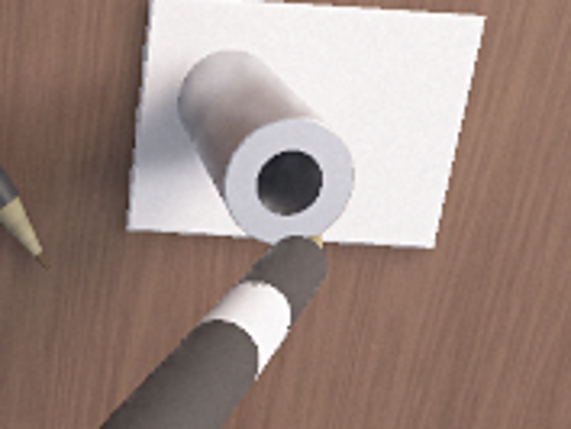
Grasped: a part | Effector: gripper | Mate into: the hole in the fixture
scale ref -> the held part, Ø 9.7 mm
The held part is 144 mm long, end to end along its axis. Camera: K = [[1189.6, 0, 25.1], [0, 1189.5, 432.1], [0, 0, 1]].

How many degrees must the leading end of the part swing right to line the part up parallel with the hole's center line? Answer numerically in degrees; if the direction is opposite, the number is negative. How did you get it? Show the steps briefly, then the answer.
Leading end at (320, 236)
50 mm back along its center line: (258, 311)
If it were straight, that would be at (402, 350)
The difference has a component of 141.1 px left
At about 7.38 px/mm, that's 141.1 / 7.38 = 19.1 mm
Its back end leans asin(19.1 / 50) = 22° that way, so its leading end points right
Final answer: -22

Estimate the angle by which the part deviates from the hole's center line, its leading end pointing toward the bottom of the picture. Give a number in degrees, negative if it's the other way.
5

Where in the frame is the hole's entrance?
(289, 183)

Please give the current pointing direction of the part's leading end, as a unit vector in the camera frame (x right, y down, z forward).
[0.38, -0.35, 0.86]

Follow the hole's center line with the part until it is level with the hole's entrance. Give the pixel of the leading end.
(280, 181)
